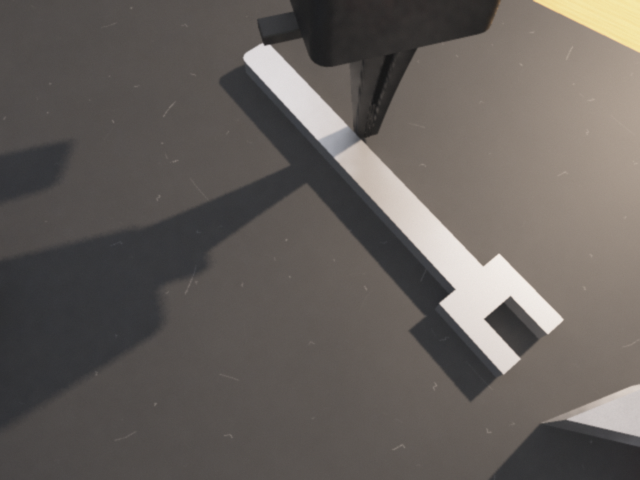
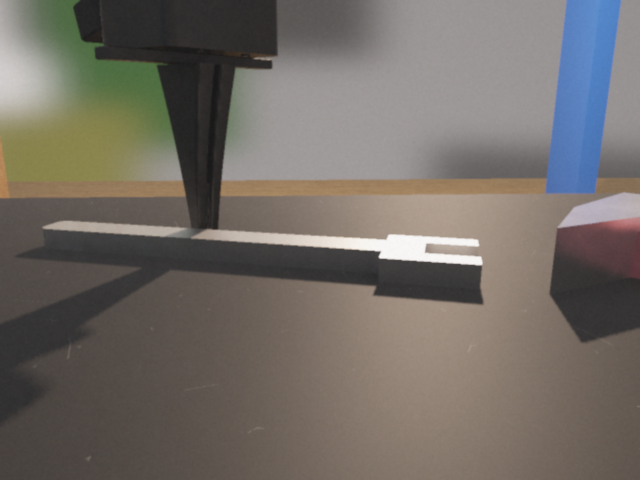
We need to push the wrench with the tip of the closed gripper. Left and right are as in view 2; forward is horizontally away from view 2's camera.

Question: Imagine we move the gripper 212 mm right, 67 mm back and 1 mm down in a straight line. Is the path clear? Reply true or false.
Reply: false
